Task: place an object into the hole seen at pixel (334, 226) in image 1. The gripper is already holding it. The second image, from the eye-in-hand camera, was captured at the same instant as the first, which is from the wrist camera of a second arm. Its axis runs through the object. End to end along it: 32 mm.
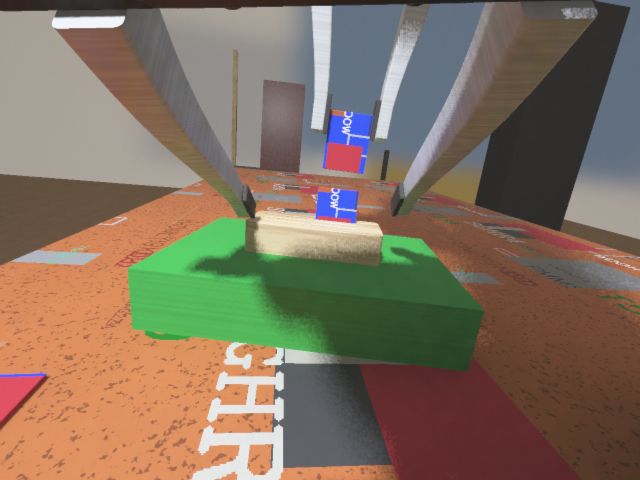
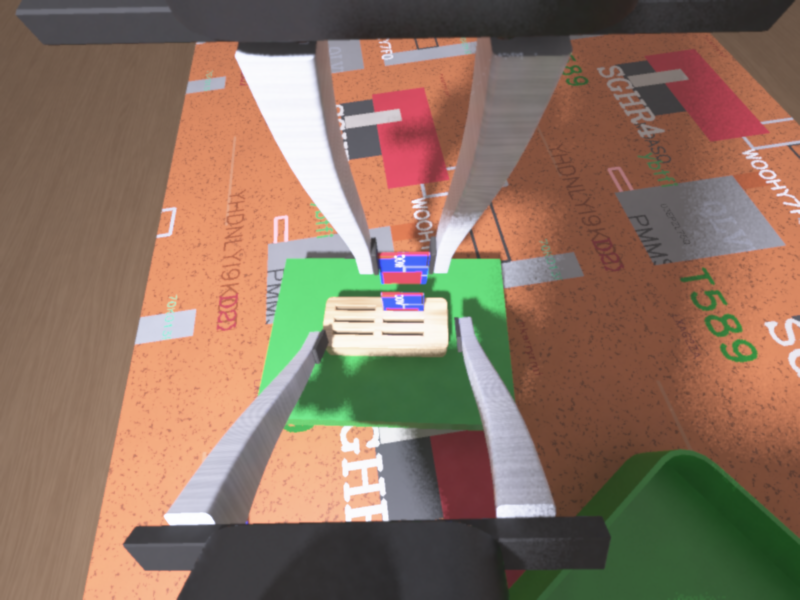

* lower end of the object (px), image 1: (342, 171)
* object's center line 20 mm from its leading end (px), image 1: (348, 135)
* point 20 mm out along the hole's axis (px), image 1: (338, 191)
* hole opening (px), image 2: (402, 332)
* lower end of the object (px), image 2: (403, 281)
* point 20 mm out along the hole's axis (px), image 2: (401, 319)
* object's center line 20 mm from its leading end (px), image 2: (403, 265)
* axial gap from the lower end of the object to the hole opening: 30 mm
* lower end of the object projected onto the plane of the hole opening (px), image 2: (405, 305)
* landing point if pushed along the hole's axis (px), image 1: (337, 220)
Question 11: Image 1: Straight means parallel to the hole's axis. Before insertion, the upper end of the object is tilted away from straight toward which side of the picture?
Right
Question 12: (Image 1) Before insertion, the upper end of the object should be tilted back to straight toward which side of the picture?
Left
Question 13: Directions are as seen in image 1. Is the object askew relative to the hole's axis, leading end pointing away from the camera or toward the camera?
away
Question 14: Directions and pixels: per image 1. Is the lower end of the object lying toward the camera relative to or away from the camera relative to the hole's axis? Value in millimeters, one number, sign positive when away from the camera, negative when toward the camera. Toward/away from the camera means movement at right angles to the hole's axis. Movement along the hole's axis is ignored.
18
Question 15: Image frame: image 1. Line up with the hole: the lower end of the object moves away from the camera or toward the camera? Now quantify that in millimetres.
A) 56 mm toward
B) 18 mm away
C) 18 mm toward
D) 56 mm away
C
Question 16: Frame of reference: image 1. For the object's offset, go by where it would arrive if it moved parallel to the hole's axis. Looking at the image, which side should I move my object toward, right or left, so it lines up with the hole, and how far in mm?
Left, 1 mm
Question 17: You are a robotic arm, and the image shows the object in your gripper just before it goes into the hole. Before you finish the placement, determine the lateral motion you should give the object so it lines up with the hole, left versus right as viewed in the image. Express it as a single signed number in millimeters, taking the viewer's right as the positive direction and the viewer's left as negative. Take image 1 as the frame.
-1 mm
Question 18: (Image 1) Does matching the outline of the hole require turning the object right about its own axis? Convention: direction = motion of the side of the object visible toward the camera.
no
